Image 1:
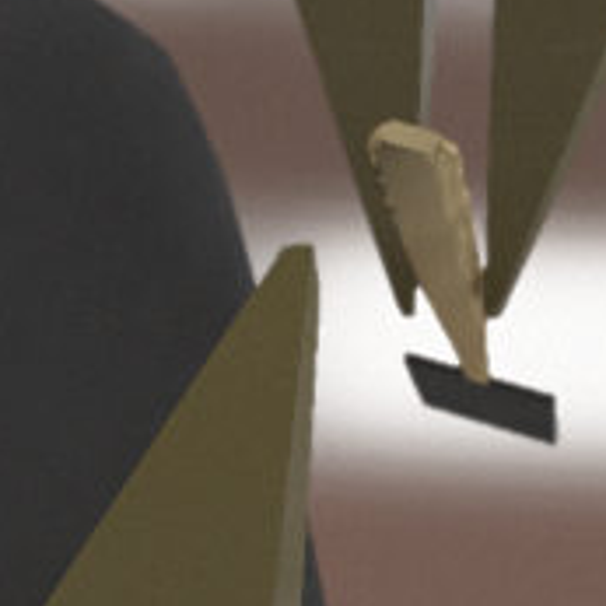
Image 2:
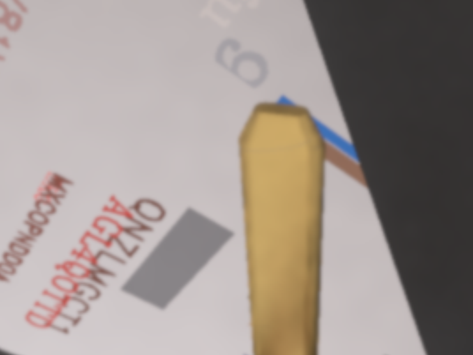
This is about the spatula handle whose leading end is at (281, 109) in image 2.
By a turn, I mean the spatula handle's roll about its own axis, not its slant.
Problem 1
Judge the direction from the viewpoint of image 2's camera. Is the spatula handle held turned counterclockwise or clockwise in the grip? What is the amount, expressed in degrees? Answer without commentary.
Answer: clockwise, 15.5°

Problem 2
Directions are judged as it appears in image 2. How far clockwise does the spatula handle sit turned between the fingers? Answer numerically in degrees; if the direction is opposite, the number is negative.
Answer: 15.5

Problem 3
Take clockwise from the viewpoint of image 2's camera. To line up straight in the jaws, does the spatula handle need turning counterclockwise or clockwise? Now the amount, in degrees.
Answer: counterclockwise, 15.5°
